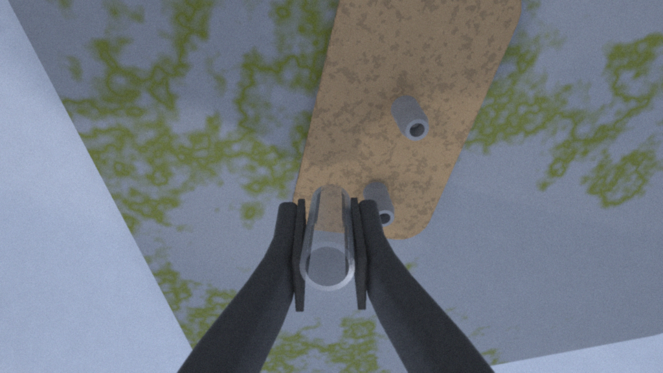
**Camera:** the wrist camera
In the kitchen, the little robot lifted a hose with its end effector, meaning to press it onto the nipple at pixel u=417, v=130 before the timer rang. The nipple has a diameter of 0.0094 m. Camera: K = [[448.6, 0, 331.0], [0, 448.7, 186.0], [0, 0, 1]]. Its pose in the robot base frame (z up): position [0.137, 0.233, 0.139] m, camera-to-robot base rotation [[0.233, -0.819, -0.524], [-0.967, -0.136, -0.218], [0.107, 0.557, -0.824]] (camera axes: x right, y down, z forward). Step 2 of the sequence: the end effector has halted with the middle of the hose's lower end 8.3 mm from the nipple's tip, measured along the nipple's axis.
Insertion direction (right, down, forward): [-0.11, -0.56, 0.82]
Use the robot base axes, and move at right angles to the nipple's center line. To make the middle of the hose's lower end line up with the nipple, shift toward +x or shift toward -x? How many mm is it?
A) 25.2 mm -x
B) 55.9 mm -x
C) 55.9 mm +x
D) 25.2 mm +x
D
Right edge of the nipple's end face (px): (428, 125)
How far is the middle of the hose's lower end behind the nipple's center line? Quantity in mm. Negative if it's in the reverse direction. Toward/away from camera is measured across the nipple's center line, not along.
9.0
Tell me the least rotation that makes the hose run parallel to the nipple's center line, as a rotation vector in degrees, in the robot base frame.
[11, -14, 0]
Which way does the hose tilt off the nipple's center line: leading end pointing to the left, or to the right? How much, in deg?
1° right
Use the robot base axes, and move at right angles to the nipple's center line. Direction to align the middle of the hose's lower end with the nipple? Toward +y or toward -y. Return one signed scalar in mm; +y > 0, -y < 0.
-22.2
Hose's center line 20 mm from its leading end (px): (329, 228)
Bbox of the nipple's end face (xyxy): [405, 119, 428, 140]
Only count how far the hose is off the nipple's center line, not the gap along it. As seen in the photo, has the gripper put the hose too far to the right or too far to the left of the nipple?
It has put it too far to the left.
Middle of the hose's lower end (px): (330, 202)
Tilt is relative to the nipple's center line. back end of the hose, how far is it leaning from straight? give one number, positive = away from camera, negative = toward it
-17°
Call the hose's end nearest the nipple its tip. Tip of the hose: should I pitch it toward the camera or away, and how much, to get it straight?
Toward, 17°
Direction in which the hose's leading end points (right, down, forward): [0.02, -0.31, 0.95]
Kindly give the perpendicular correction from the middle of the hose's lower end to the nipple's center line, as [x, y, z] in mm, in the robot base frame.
[25.2, -22.2, 0.0]
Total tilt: 18°
